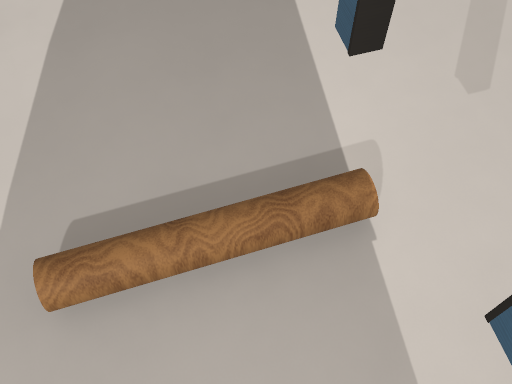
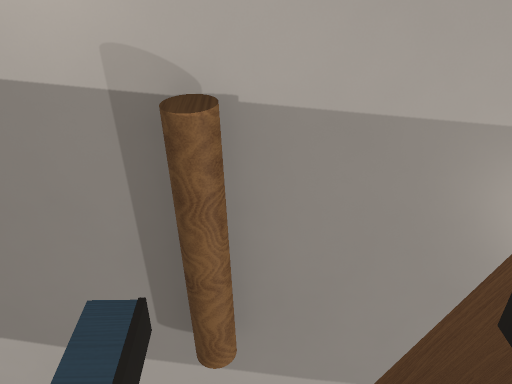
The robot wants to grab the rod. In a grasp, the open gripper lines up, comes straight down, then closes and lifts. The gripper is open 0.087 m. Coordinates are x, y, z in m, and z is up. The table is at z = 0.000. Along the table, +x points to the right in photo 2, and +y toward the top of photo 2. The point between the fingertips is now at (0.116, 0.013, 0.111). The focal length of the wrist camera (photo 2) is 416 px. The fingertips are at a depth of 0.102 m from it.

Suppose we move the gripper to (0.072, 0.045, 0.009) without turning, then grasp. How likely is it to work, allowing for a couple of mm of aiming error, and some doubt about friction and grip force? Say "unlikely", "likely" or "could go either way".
unlikely
